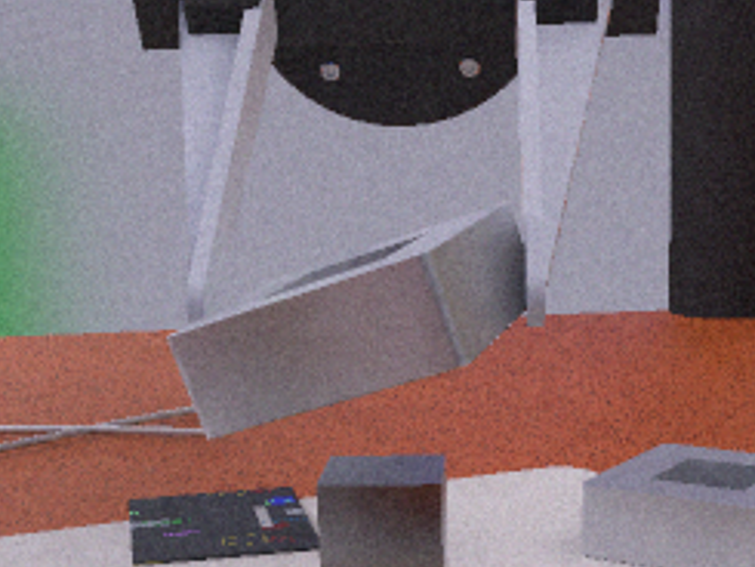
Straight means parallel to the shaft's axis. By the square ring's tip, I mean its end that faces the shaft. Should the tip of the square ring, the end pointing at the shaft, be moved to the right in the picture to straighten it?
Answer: No
